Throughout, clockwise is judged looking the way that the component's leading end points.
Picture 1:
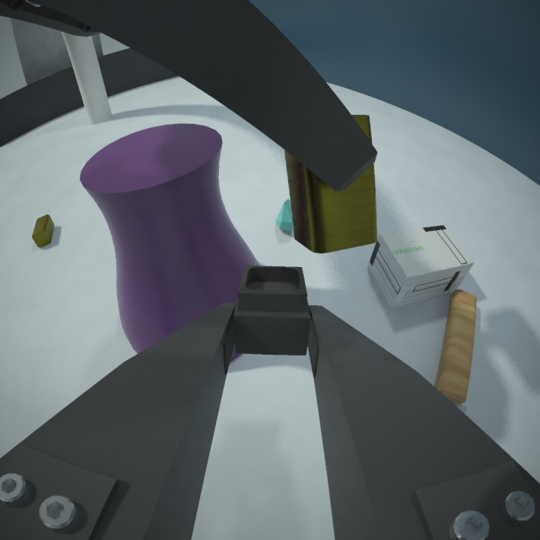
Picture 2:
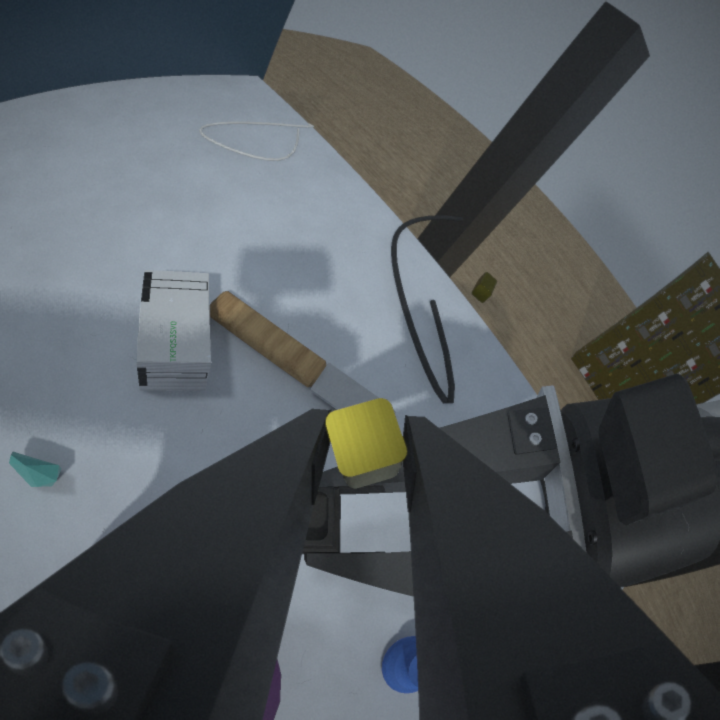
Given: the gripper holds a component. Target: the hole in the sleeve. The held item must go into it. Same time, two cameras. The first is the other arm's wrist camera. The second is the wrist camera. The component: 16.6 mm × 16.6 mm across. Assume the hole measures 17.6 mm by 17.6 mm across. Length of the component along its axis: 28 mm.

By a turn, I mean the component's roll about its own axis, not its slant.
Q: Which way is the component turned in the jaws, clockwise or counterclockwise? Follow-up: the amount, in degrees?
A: 21° counterclockwise
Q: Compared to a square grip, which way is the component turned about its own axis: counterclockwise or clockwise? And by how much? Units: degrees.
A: 21° counterclockwise
